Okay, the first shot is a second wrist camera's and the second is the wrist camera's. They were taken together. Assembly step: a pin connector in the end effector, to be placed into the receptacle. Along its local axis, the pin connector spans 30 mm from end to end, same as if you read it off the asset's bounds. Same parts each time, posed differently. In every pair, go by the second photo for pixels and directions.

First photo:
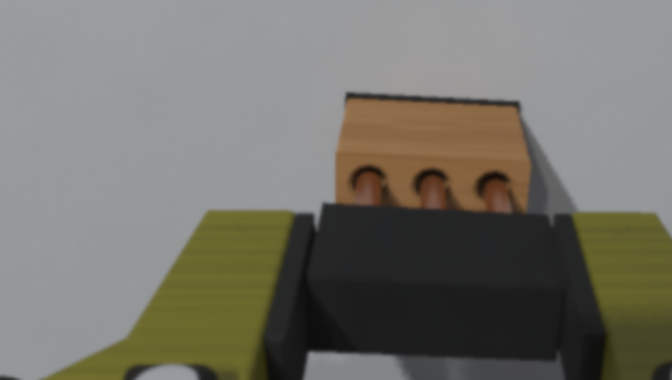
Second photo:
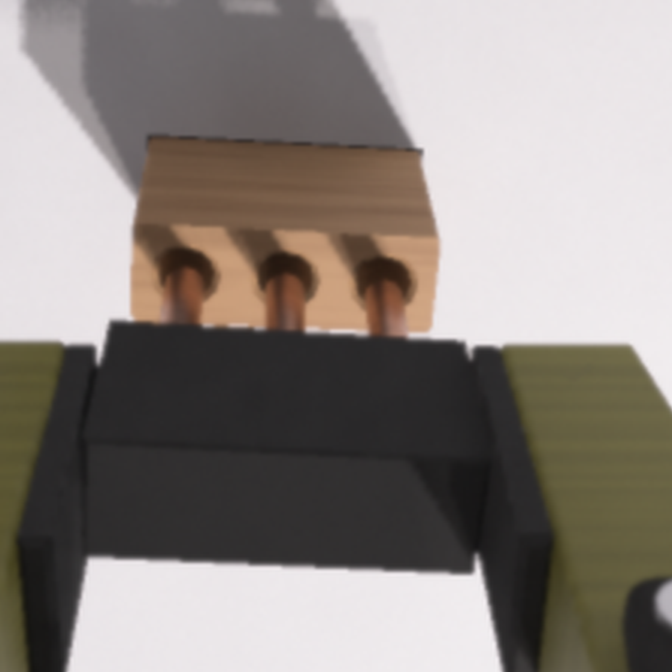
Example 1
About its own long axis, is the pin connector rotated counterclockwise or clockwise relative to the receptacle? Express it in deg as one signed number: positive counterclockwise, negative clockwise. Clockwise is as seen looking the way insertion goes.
-1
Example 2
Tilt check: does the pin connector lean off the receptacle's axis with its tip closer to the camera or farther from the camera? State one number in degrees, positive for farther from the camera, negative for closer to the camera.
0
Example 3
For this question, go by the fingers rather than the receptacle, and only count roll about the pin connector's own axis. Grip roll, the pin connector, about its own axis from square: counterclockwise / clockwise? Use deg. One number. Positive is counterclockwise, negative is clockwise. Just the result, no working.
-3
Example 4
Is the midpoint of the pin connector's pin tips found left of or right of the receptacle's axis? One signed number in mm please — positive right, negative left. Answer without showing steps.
0.0
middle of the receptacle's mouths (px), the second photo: (285, 280)
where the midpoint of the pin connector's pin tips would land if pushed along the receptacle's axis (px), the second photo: (284, 285)
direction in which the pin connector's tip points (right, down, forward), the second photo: [-0.05, -0.48, 0.88]

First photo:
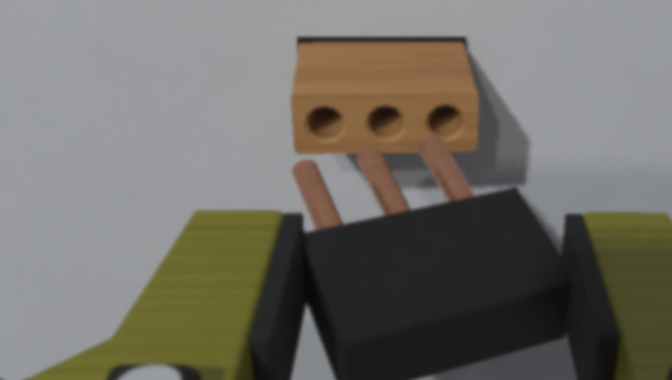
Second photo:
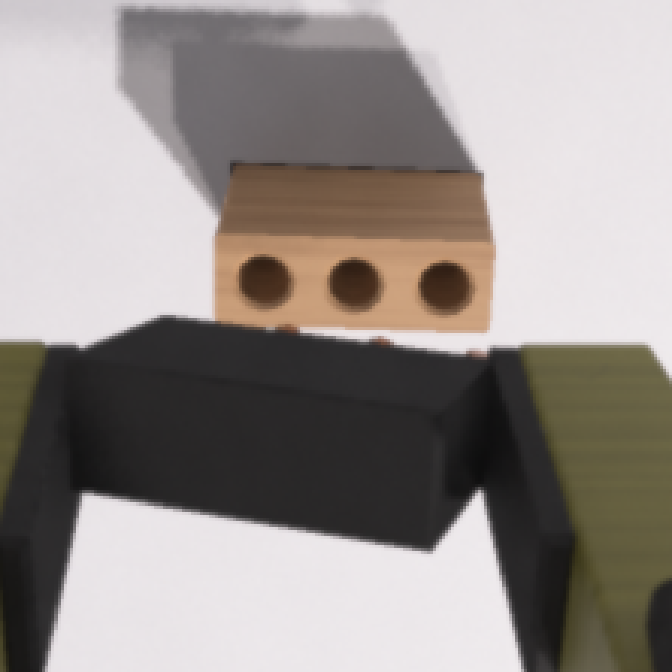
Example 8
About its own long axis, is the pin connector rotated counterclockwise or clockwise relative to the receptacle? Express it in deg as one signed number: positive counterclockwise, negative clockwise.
0
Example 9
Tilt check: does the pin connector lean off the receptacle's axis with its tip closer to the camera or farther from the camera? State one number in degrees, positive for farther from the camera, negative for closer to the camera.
13
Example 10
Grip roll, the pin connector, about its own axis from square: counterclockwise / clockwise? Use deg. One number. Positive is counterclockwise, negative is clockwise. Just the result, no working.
-3
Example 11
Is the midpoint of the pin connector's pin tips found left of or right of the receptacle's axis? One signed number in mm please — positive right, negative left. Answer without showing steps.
2.3
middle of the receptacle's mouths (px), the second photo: (353, 284)
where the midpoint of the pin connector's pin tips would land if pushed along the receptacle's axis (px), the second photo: (380, 297)
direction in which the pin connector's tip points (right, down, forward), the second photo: [0.29, -0.19, 0.94]

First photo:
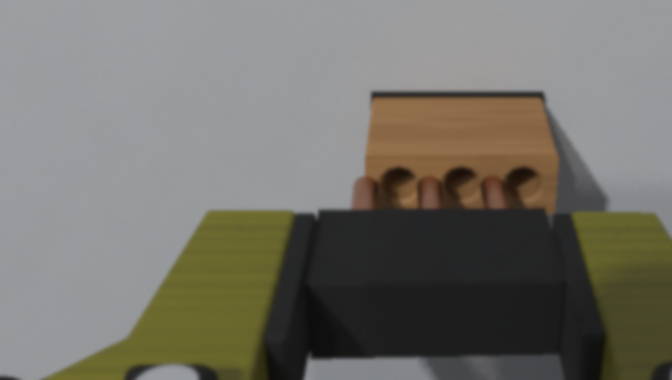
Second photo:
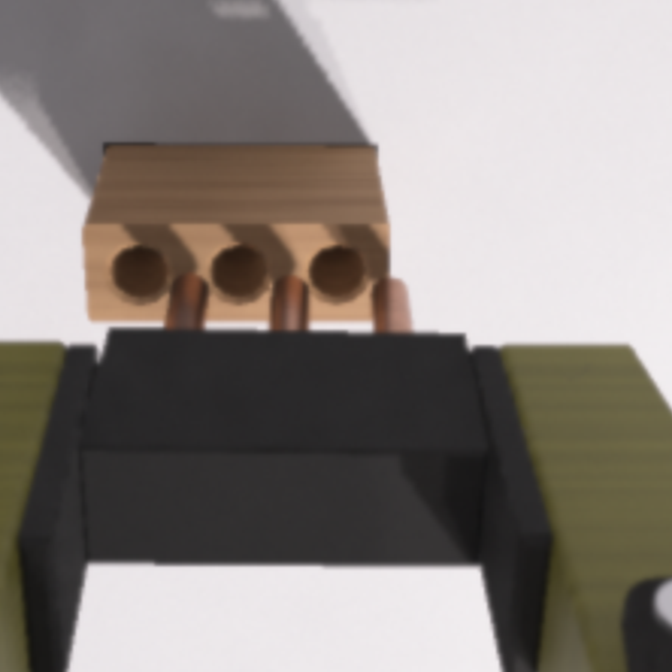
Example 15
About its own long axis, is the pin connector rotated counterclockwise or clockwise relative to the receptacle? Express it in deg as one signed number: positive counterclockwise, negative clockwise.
-1
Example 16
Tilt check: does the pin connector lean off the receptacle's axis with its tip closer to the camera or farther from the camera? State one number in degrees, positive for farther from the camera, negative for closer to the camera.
-2
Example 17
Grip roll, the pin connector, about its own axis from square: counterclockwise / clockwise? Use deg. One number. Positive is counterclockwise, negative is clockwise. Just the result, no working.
0
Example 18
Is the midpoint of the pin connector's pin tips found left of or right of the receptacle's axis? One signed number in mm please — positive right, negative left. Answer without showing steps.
4.2
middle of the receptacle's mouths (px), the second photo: (238, 273)
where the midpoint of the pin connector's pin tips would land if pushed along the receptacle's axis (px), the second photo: (290, 282)
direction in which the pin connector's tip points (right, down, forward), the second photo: [-0.03, -0.47, 0.88]

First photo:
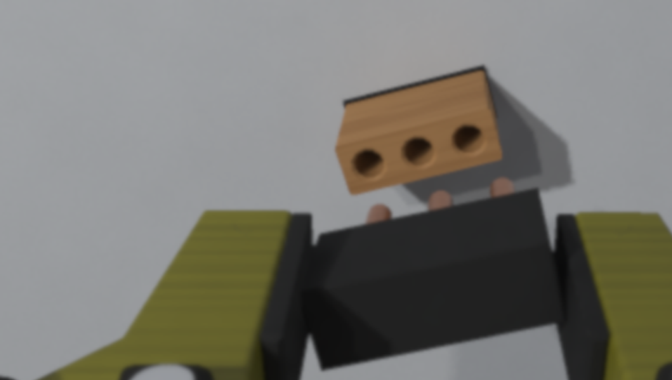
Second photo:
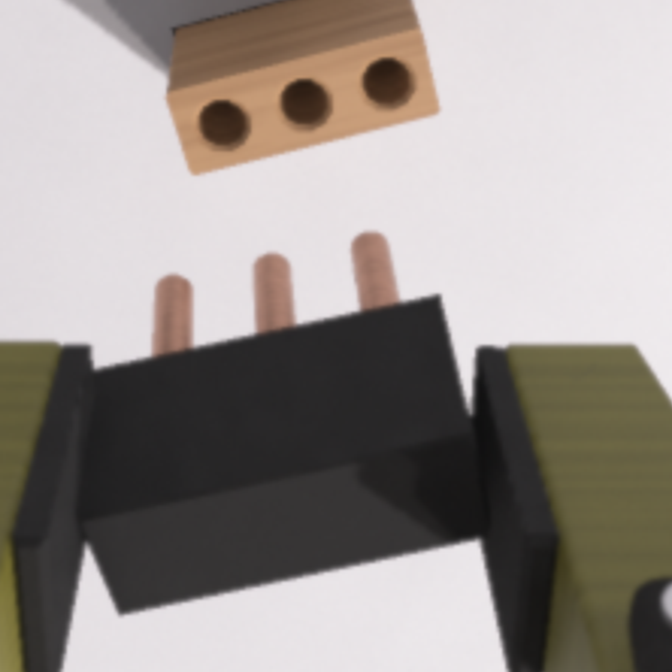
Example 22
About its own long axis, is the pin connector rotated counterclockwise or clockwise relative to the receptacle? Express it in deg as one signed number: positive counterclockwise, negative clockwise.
-2
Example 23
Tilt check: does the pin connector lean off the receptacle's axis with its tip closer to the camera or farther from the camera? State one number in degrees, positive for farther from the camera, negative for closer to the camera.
-6
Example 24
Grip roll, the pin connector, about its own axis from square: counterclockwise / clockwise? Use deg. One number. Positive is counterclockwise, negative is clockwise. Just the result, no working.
14
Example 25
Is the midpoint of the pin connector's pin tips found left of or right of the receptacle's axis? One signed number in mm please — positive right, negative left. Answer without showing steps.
-3.5
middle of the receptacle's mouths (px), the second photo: (304, 103)
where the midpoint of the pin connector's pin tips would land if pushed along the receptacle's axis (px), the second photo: (269, 143)
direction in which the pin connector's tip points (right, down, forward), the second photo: [-0.09, -0.57, 0.81]

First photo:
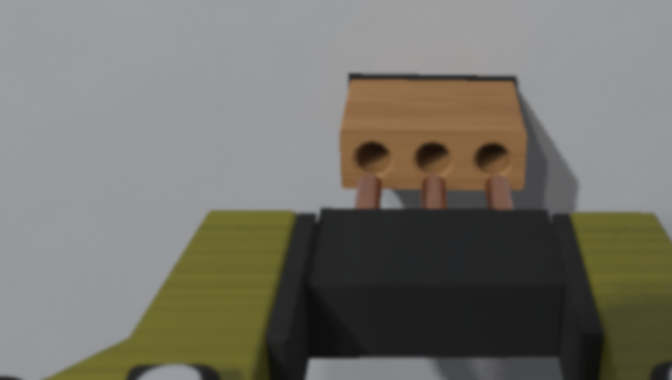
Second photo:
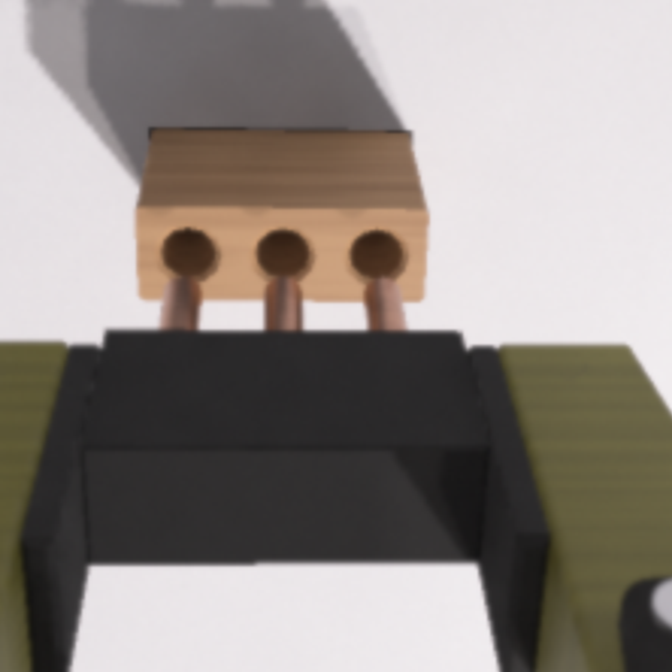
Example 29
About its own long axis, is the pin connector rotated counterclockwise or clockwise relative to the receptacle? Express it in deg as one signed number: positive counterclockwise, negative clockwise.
0
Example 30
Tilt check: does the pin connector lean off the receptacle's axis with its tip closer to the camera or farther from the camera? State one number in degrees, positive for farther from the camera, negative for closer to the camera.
0
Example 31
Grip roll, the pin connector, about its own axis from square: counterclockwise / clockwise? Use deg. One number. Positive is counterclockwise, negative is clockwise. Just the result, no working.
0
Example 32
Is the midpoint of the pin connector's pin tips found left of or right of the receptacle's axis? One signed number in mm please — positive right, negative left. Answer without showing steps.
0.0
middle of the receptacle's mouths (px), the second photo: (282, 255)
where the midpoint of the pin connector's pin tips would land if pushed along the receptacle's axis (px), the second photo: (282, 255)
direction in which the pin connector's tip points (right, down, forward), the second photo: [-0.06, -0.46, 0.88]
